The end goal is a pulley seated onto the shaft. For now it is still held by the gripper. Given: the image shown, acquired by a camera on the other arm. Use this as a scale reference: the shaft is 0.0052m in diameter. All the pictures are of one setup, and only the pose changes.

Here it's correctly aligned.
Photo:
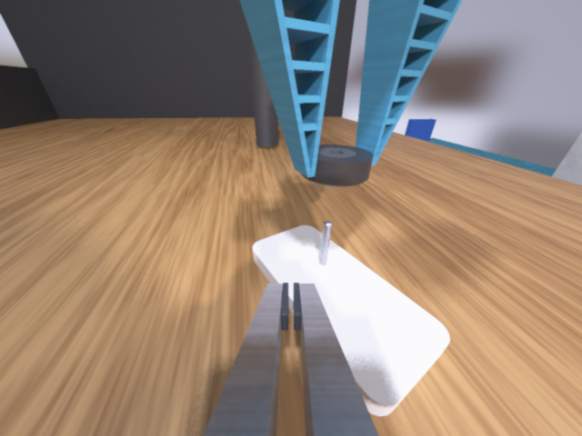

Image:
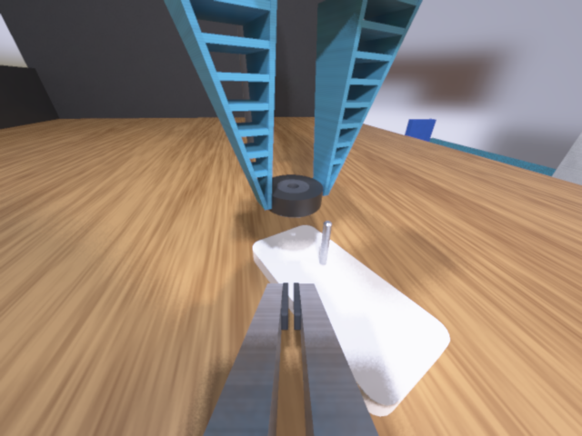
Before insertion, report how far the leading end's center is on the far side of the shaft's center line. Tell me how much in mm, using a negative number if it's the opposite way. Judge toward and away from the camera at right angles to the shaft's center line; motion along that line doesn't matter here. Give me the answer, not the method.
7.1
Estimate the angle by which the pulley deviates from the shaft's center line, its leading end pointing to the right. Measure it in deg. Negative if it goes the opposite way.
-1.2
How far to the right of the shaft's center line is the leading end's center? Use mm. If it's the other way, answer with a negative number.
-22.0
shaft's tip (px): [327, 222]
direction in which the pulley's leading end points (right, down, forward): [-0.03, 0.83, 0.55]
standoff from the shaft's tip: 7.7 mm

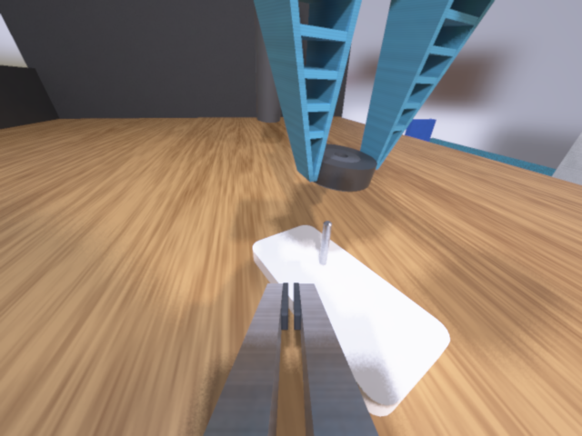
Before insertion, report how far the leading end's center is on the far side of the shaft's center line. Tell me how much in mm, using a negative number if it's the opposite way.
-1.0
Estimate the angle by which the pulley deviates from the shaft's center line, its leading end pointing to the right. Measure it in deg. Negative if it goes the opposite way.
-7.7
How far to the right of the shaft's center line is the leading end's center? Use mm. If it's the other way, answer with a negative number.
0.9
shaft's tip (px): [327, 222]
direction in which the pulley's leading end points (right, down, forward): [-0.14, 0.81, 0.57]
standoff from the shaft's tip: 28.8 mm

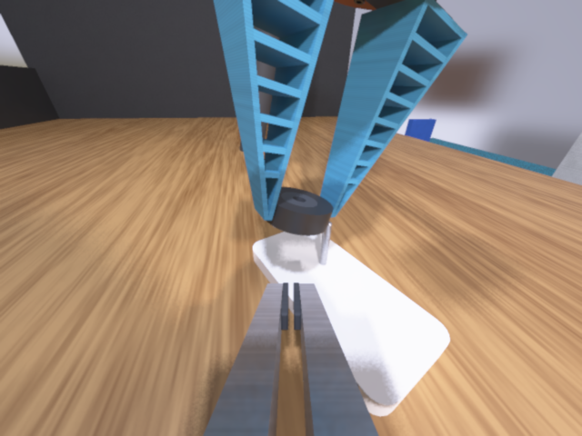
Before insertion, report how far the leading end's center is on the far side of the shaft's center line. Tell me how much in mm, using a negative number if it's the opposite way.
-14.2
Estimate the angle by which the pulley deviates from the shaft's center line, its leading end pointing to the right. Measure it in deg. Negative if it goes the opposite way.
-11.3
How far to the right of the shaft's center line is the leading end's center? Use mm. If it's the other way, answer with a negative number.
-18.7
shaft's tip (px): [327, 222]
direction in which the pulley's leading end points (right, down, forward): [-0.22, 0.88, 0.41]
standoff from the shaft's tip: 9.1 mm

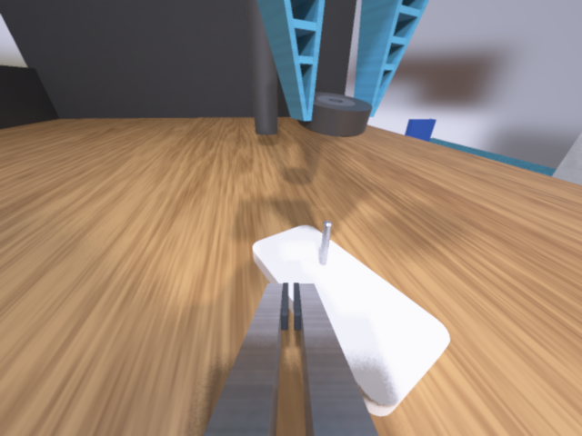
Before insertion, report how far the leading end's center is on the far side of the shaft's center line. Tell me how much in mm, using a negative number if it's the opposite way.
10.5
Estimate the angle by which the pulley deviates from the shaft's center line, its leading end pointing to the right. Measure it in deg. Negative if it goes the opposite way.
-6.7
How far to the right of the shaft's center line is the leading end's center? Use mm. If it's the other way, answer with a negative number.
-4.5
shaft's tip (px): [327, 222]
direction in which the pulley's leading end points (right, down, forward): [-0.10, 0.76, 0.64]
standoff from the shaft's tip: 51.7 mm

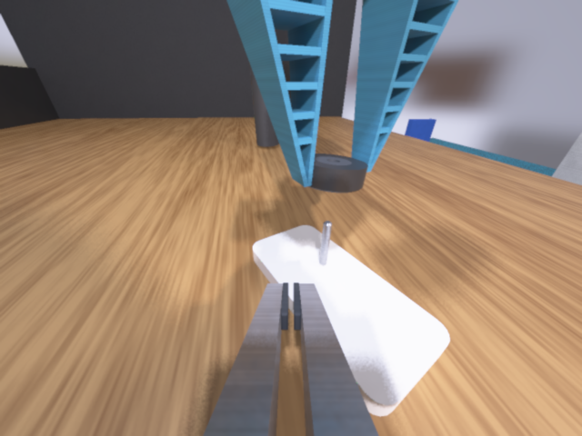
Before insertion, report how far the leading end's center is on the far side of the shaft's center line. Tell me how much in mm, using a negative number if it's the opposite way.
1.3
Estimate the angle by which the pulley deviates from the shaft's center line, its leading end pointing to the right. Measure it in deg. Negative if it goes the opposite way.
-3.0
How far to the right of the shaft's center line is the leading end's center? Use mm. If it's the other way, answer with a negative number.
-1.7
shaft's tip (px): [327, 222]
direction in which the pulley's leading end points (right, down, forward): [-0.08, 0.88, 0.46]
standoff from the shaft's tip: 24.7 mm

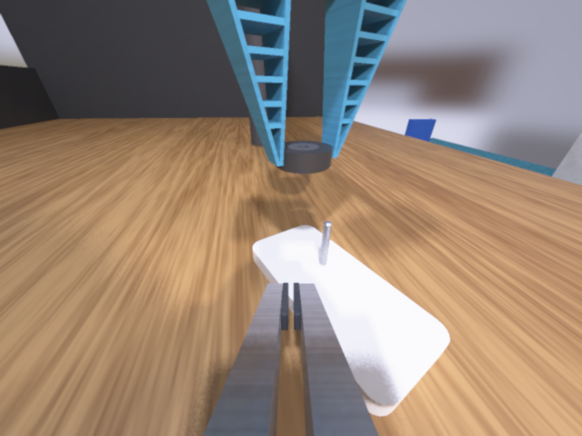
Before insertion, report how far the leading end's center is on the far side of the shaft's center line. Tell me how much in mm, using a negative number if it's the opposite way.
23.0
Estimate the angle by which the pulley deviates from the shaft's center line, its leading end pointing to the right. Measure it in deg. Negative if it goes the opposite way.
1.1
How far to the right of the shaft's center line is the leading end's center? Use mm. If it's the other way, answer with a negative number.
-17.9
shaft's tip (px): [327, 222]
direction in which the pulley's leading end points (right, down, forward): [0.00, 0.86, 0.52]
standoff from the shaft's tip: 26.4 mm
